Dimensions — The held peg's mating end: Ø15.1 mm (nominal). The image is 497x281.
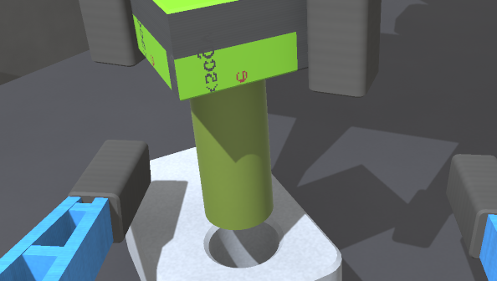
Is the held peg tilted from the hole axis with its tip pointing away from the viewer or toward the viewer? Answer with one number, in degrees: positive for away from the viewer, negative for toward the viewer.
0
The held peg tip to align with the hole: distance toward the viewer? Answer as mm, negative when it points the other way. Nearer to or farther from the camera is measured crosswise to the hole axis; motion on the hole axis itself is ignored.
-0.1
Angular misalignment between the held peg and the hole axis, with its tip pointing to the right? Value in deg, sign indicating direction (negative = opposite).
0
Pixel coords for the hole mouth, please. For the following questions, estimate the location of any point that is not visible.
[243, 239]
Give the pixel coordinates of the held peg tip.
[239, 207]
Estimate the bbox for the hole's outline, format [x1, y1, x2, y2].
[208, 216, 279, 264]
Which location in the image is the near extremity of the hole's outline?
[246, 264]
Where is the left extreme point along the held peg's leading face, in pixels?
[204, 211]
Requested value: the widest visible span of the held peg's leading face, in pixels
69
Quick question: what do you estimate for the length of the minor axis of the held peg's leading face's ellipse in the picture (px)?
43
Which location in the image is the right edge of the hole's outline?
[279, 234]
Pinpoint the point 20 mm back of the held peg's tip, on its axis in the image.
[231, 129]
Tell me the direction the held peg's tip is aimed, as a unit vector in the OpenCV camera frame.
[0.03, 0.87, 0.48]
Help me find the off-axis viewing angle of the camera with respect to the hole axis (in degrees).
49
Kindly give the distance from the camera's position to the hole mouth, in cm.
13.6 cm
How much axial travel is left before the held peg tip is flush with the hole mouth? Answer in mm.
9.3 mm
